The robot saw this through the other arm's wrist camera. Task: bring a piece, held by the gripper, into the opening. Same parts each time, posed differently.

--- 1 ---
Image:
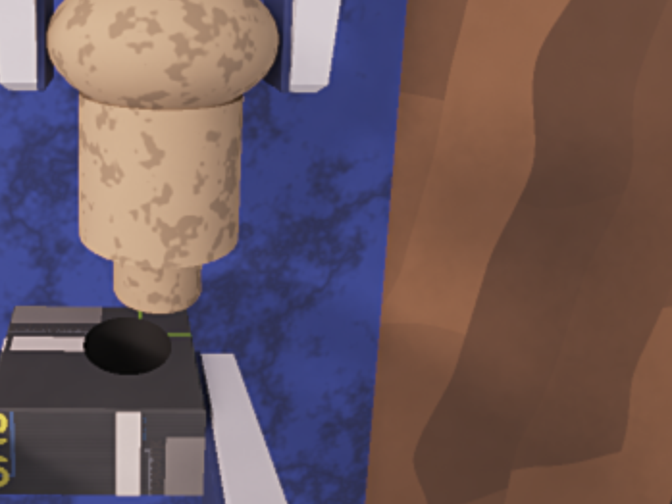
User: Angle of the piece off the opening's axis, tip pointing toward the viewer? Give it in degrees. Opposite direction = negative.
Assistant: 3.3
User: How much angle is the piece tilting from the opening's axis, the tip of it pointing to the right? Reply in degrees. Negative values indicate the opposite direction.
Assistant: 0.2
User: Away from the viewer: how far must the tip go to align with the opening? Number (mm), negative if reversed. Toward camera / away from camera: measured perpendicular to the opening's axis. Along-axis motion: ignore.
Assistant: 0
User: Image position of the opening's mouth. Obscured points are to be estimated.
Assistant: (127, 344)

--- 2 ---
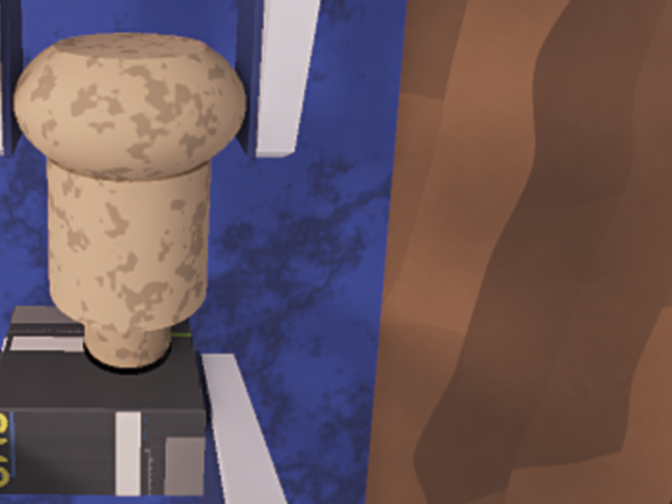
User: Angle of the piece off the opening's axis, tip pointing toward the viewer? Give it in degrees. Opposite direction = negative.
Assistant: 0.4
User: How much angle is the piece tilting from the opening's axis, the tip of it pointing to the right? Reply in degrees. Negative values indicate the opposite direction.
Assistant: 0.1
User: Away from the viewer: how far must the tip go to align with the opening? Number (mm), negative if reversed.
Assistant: 0
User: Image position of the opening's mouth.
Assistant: (127, 344)

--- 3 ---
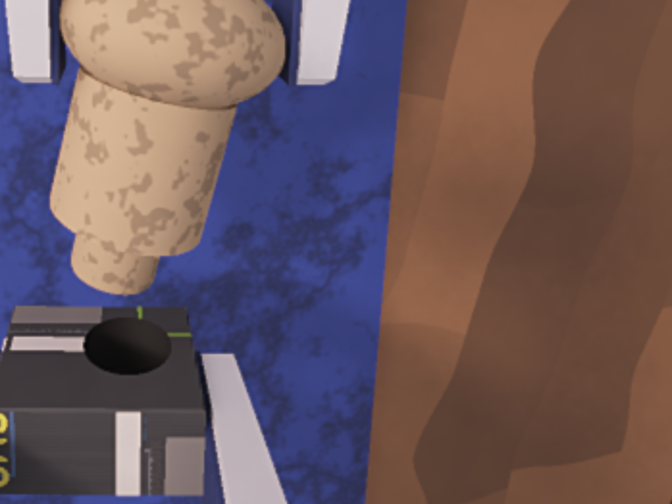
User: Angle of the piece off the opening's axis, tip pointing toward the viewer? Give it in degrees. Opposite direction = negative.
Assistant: 0.8
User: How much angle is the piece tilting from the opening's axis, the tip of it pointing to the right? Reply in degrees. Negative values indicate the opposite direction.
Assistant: -12.6
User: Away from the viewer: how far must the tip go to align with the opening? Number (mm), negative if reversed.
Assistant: -3
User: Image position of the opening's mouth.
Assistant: (127, 344)

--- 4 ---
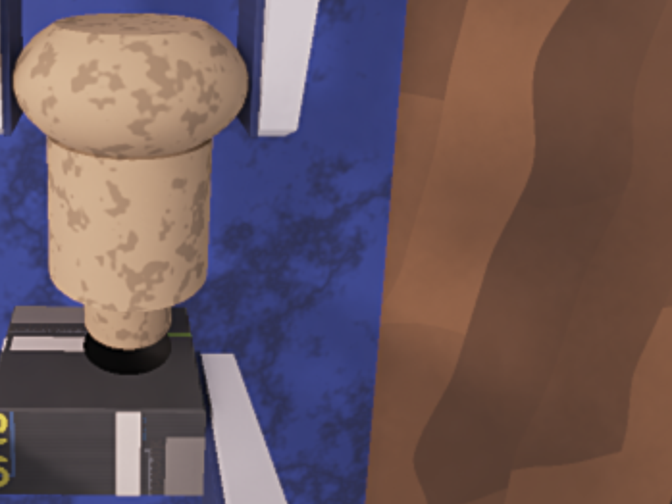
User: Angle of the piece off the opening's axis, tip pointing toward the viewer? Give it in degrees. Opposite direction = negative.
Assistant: 0.0
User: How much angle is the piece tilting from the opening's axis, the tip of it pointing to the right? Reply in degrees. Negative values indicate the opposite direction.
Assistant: 0.0
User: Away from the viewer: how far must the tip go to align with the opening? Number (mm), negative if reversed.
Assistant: 0
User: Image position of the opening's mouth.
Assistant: (127, 344)
